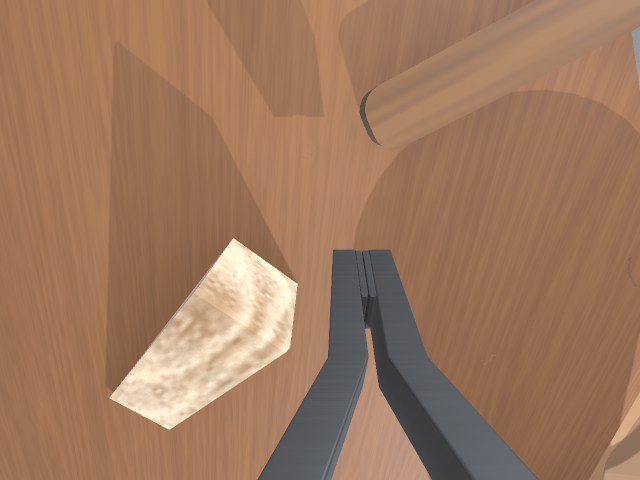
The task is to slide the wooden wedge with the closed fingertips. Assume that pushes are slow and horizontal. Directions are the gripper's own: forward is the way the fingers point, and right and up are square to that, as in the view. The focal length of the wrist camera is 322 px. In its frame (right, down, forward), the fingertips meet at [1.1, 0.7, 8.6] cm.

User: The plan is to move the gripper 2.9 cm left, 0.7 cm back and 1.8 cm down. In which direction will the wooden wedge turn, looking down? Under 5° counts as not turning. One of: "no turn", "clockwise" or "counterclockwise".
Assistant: no turn

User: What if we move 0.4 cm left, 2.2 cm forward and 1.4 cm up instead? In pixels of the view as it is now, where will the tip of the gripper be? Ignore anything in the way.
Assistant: [343, 179]

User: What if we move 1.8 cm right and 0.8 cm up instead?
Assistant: [434, 245]

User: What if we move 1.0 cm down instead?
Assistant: [356, 290]

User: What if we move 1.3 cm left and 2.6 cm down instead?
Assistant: [312, 323]
